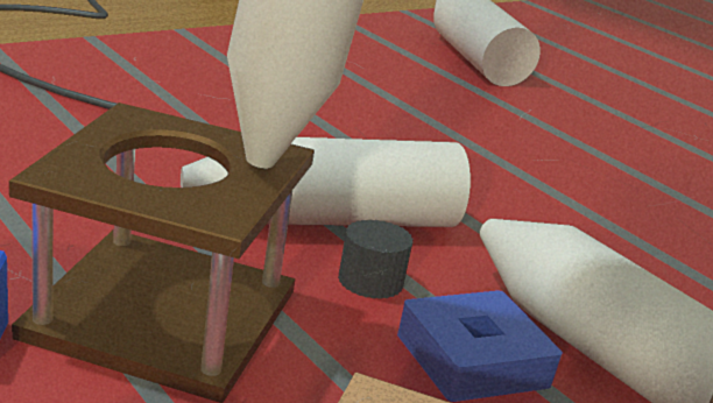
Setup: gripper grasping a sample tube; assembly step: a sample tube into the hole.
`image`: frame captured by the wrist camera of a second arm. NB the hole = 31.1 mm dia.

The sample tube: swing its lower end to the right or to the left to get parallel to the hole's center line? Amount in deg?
Right, 7°

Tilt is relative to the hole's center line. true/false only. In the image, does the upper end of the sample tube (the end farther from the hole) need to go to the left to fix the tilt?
true

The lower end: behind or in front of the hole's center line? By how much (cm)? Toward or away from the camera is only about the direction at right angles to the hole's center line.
In front, 0.06 cm

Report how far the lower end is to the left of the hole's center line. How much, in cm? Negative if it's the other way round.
-2.26

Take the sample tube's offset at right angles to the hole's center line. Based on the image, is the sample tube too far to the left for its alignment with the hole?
No
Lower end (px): (259, 161)
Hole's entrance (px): (167, 156)
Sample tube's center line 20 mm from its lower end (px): (279, 85)
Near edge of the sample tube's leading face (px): (259, 167)
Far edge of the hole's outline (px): (172, 132)
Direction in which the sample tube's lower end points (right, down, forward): [-0.23, 0.84, 0.50]
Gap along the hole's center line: 0.14 cm
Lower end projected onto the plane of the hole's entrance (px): (259, 167)
